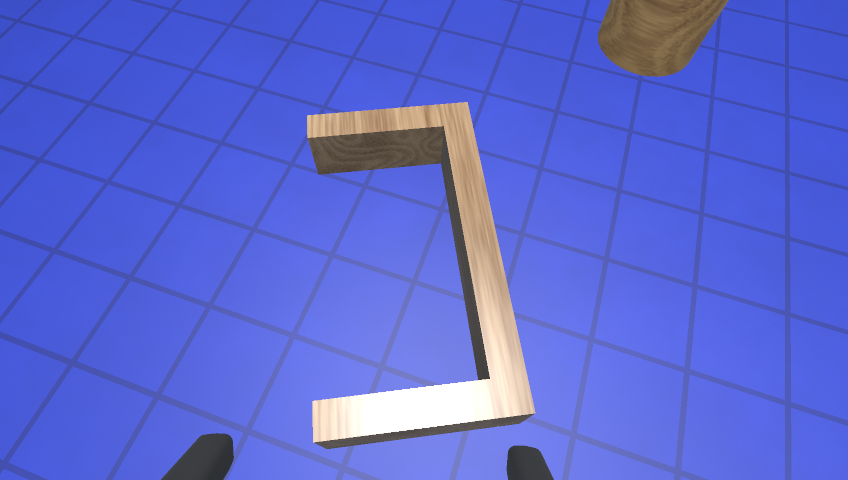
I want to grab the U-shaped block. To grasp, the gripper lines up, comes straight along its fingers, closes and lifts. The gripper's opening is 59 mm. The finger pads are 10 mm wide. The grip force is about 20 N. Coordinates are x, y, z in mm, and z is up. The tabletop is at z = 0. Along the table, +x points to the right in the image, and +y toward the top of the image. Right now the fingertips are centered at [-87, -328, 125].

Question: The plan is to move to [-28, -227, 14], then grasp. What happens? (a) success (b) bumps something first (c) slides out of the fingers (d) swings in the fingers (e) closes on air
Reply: a

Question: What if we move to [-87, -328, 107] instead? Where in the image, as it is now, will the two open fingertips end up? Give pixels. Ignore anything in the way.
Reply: [257, 455] and [494, 464]

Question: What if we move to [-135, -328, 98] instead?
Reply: [86, 457] and [308, 466]

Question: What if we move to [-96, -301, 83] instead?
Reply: [263, 368] and [448, 375]

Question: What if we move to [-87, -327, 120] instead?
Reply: [241, 445] and [502, 456]

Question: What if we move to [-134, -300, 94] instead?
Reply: [126, 354] and [324, 362]

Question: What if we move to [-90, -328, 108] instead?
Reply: [244, 455] and [483, 464]

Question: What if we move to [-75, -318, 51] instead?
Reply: [340, 434] and [503, 440]
